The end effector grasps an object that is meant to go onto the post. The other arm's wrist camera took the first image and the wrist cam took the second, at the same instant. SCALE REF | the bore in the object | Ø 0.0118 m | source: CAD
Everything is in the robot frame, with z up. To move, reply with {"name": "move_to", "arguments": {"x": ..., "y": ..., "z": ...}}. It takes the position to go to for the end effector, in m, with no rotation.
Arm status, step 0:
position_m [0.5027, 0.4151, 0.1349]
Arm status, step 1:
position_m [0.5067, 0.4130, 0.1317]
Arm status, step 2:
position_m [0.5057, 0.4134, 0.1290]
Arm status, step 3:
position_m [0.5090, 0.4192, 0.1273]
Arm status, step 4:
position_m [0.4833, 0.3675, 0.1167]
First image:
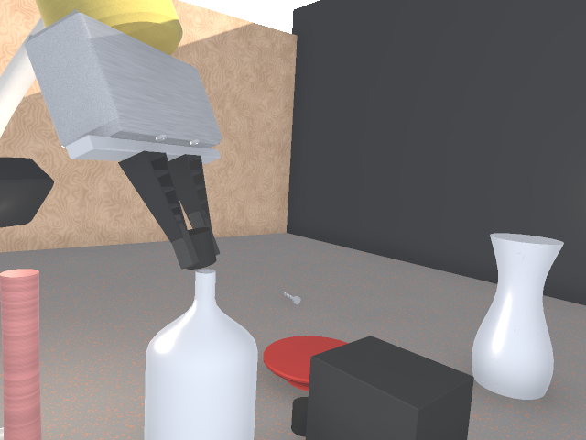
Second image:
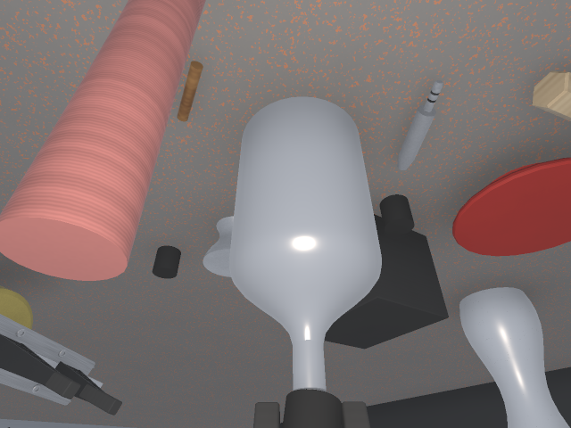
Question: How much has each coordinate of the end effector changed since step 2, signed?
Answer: [-0.0224, -0.0459, -0.0123]
